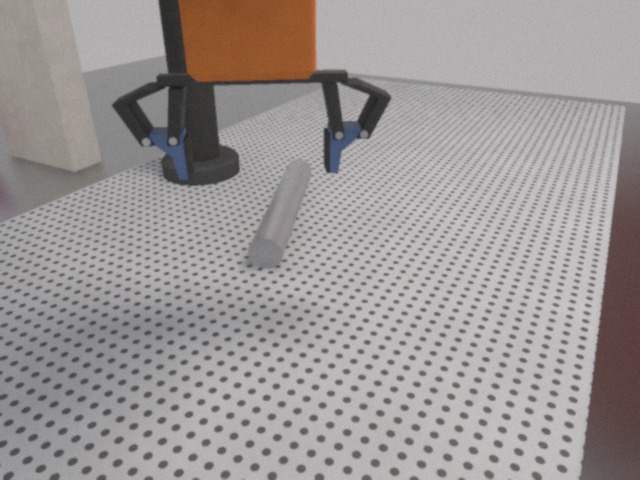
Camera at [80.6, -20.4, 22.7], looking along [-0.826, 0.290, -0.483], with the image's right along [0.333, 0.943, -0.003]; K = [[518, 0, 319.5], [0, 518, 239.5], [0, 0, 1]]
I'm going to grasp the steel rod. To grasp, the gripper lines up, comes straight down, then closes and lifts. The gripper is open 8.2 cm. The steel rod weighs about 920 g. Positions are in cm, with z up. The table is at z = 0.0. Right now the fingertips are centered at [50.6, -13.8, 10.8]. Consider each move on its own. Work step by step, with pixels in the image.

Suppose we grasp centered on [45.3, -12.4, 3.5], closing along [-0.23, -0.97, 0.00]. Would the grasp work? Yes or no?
Open fingertips: [214, 236] and [319, 230]
Their height above the table: 3.5 cm
Way in: clear.
Between the pads: nothing. They close 0.6 cm short of it.
Answer: No

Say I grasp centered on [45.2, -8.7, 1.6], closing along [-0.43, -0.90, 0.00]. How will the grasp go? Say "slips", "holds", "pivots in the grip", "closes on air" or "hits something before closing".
Open fingertips: [263, 243] and [361, 248]
Their height above the table: 1.6 cm
Way in: a finger hits the steel rod at [259, 236].
Answer: hits something before closing
